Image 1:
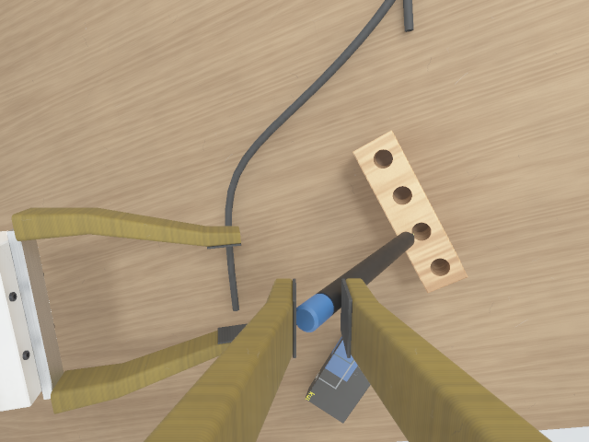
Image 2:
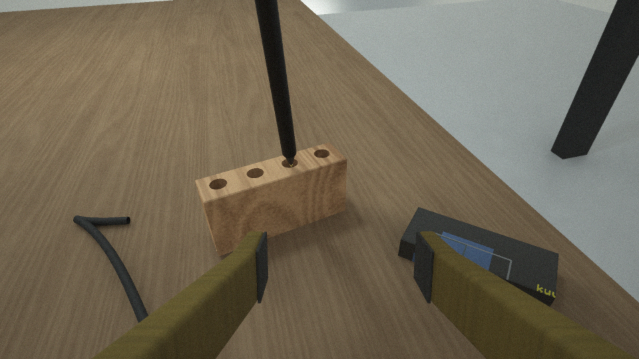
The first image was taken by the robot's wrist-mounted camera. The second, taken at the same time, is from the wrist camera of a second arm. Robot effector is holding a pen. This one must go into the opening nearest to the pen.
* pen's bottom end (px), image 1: [413, 234]
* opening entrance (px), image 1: [421, 231]
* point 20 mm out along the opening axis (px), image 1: [423, 239]
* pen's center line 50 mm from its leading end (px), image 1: [386, 255]
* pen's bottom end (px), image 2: [291, 166]
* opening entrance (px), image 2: [289, 163]
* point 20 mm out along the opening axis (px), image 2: [287, 138]
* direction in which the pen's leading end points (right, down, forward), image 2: [0.03, 0.59, 0.81]
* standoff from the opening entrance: 0.3 mm
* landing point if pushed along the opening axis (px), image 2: [291, 166]
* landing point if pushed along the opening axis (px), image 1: [413, 234]

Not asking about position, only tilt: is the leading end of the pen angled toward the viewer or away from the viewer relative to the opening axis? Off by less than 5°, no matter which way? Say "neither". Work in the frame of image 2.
away

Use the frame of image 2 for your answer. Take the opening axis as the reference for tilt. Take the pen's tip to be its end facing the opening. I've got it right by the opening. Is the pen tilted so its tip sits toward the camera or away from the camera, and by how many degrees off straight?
Tip away from the camera, 17°

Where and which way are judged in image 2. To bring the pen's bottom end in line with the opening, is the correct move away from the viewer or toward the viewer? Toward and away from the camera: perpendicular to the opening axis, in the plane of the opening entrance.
away

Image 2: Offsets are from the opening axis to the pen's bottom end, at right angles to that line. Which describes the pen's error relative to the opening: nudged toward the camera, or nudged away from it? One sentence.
It's nudged toward the camera.

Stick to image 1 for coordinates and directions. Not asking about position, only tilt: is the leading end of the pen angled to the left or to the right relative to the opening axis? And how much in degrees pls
right, 17°

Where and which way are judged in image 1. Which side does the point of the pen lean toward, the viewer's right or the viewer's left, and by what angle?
The viewer's right, 17°

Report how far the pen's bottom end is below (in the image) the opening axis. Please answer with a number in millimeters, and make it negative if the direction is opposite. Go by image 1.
+1.9

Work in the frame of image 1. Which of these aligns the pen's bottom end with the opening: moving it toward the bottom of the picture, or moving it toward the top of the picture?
up
